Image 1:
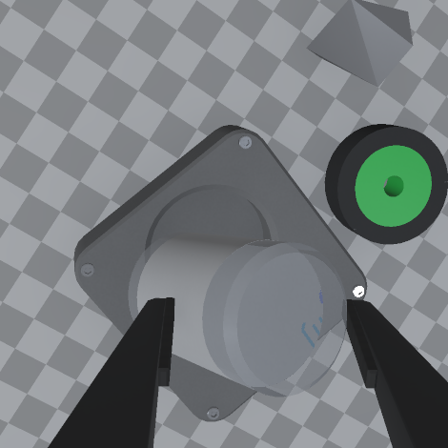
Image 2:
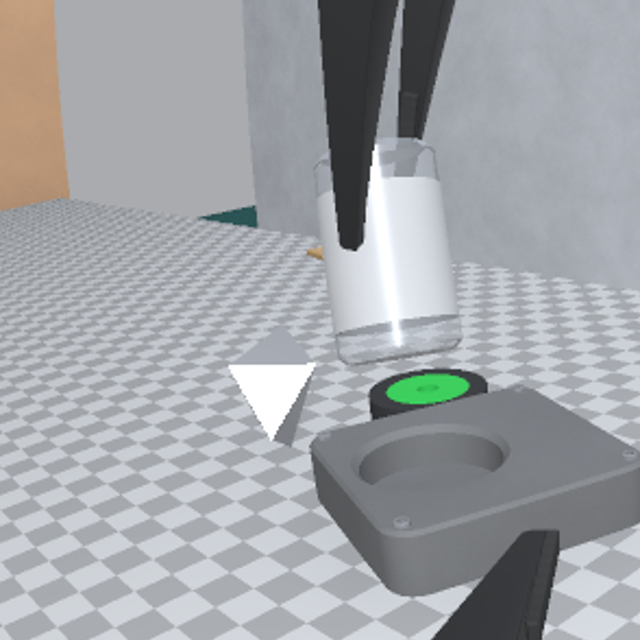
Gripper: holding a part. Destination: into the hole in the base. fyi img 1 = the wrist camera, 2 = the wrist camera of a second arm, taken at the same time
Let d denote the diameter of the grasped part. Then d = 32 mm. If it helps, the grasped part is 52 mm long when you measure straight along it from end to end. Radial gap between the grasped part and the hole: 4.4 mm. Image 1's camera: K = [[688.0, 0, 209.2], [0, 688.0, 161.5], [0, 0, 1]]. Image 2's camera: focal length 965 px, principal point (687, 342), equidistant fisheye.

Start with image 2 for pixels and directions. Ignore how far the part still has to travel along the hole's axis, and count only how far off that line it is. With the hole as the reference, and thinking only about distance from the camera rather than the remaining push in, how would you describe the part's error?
Closer to the camera than the target
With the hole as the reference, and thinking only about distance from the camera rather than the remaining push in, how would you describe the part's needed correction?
Further from the camera
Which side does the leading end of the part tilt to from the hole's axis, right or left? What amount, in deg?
Right, 3°
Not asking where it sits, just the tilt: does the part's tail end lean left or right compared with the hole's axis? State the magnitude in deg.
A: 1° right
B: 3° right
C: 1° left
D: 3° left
D
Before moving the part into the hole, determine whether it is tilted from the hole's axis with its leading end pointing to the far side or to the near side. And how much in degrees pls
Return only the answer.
Near side, 20°
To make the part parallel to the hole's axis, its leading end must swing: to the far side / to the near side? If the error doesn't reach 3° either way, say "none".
Far side
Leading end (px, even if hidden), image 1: (179, 290)
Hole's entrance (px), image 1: (213, 252)
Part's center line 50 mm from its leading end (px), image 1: (288, 318)
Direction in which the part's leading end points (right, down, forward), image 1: [-0.49, 0.04, 0.87]
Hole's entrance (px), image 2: (430, 455)
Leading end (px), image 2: (401, 356)
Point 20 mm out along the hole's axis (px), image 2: (422, 387)
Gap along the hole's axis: 34 mm
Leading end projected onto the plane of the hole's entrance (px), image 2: (416, 481)
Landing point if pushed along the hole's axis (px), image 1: (162, 256)
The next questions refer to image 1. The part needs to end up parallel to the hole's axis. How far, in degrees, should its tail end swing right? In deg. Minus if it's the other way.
-18
